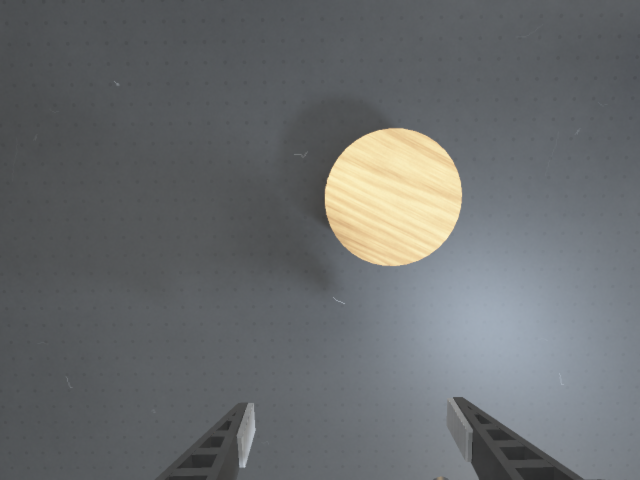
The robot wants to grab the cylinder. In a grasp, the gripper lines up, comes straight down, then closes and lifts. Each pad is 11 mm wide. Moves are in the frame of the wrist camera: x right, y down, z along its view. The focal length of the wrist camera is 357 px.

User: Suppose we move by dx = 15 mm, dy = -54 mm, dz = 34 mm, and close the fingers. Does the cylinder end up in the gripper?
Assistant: No.

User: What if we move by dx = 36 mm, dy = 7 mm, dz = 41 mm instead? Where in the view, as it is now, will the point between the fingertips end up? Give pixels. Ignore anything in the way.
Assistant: [416, 388]

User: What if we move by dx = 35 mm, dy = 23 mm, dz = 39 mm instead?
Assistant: [416, 422]

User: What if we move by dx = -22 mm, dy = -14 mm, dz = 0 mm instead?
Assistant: [293, 377]

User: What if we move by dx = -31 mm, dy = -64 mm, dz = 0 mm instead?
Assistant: [268, 244]

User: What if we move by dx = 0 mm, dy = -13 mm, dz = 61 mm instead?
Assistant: [340, 336]

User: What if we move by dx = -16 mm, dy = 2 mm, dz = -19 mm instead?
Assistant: [307, 449]

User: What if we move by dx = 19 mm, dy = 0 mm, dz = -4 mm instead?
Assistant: [403, 419]
